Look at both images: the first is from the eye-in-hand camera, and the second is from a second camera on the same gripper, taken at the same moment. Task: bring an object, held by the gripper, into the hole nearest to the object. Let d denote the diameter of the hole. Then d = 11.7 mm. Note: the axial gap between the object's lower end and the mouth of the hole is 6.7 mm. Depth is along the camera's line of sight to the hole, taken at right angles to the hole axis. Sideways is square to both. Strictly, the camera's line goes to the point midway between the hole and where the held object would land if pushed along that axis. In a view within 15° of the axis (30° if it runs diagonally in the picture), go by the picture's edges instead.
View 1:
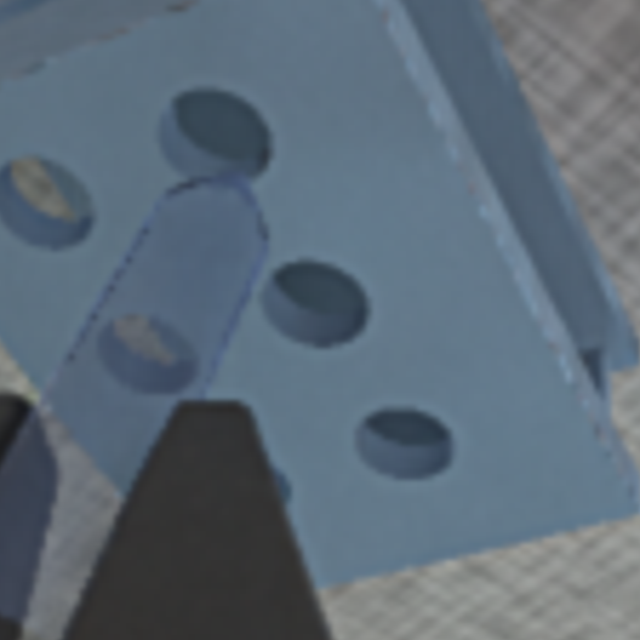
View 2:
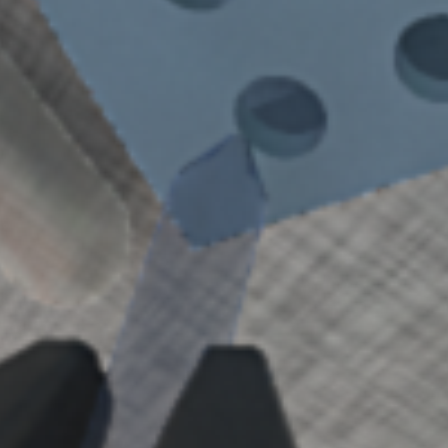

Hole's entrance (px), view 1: (214, 140)
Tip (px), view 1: (236, 183)
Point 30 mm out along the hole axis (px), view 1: (128, 339)
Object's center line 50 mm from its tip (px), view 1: (50, 552)
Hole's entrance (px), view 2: (280, 118)
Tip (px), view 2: (237, 142)
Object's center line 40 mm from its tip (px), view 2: (153, 419)
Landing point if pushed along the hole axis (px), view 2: (250, 113)
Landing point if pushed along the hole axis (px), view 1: (251, 145)
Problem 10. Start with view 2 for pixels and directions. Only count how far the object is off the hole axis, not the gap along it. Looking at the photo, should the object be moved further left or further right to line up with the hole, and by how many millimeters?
Further right, 4 mm
